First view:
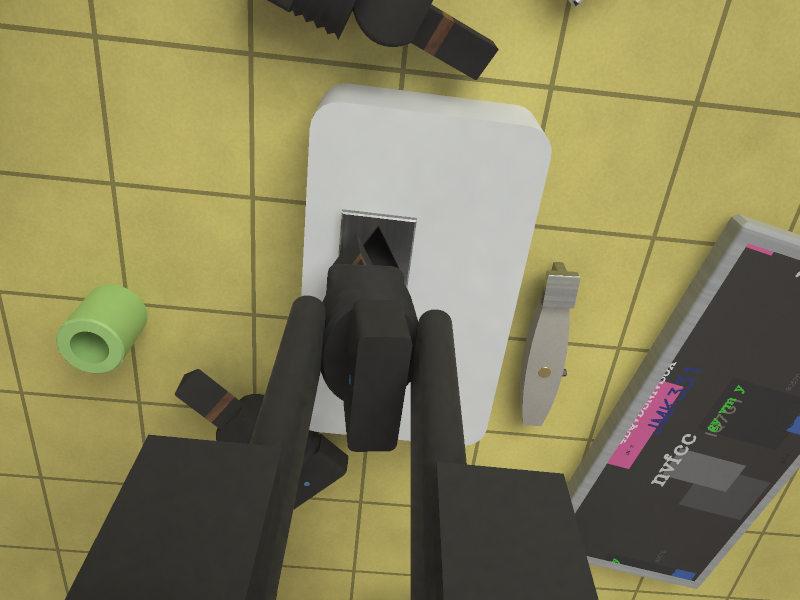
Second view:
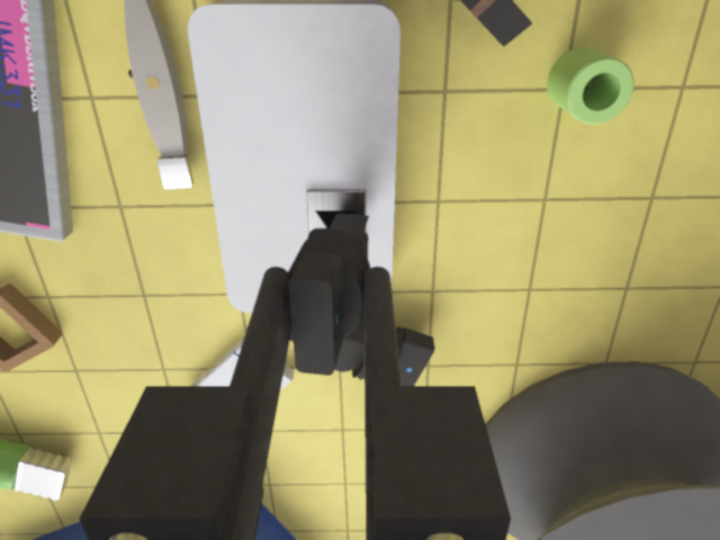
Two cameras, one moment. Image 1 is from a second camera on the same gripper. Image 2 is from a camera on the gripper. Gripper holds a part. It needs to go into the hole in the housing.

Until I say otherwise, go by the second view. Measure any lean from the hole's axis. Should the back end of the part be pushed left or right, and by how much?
Right, 9°
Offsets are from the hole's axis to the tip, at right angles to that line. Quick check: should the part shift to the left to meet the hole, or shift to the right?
It should shift to the left.
